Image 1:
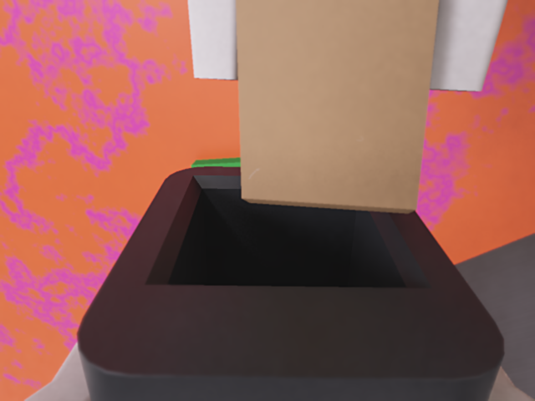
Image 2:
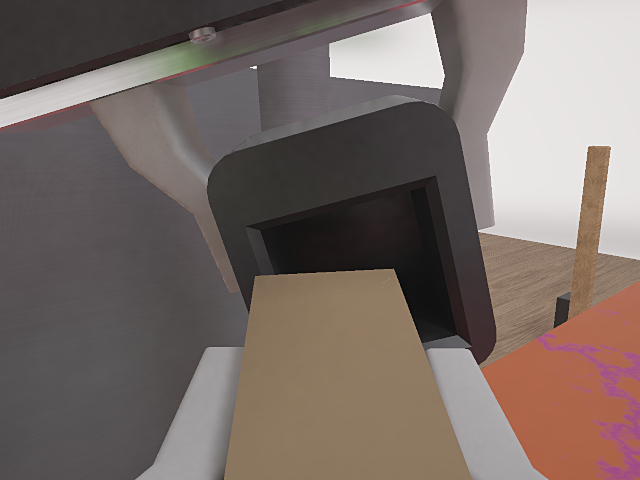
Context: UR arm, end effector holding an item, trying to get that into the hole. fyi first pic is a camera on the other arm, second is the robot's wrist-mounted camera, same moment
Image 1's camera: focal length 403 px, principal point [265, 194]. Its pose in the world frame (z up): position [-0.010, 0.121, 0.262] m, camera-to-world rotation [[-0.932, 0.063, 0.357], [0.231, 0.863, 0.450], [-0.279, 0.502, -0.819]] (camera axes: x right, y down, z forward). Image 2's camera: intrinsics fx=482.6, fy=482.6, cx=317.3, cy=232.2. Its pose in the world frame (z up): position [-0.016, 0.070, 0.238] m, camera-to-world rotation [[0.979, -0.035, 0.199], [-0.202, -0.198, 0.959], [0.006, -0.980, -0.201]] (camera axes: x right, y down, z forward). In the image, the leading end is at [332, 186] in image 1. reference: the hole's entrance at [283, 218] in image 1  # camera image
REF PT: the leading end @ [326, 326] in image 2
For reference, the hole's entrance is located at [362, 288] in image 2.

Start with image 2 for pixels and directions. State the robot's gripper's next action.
Swing the item's rear end 2.8° left and 7.4° towards the camera, pivoting on its leading end. Twist it 13.5° counterclockwise, as seen from its rear end. Shift the item 7.3 mm right and 5.2 mm towards the camera. Then guide it straight in.
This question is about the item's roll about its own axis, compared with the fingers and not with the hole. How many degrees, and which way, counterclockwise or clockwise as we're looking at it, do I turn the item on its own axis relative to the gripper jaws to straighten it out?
2.3 degrees clockwise
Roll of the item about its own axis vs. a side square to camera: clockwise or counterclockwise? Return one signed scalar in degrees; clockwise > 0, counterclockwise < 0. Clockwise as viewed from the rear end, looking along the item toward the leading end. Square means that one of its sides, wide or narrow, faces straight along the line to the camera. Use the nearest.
+2.7
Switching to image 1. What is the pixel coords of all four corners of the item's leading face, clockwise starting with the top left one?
[280, 168], [397, 173], [408, 213], [249, 202]
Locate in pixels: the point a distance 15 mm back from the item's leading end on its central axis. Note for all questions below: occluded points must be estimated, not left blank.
[335, 94]
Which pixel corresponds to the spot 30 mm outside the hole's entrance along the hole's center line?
[290, 17]
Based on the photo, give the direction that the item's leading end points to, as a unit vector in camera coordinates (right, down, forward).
[0.01, 0.95, 0.30]
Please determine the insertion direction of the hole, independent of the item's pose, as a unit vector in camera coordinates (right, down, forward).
[-0.01, 0.91, 0.42]
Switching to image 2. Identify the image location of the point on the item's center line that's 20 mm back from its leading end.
[334, 406]
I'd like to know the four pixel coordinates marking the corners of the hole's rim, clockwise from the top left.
[258, 233], [427, 188], [460, 340], [306, 375]
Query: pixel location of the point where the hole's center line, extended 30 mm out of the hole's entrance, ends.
[378, 384]
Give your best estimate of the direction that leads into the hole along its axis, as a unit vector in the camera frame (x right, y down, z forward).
[0.02, -0.31, 0.95]
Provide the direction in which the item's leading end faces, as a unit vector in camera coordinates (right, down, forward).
[-0.04, -0.42, 0.91]
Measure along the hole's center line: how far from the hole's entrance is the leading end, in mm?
4.1 mm
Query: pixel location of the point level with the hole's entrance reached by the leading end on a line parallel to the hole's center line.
[326, 315]
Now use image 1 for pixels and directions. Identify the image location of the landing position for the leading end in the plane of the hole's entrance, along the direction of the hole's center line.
[330, 208]
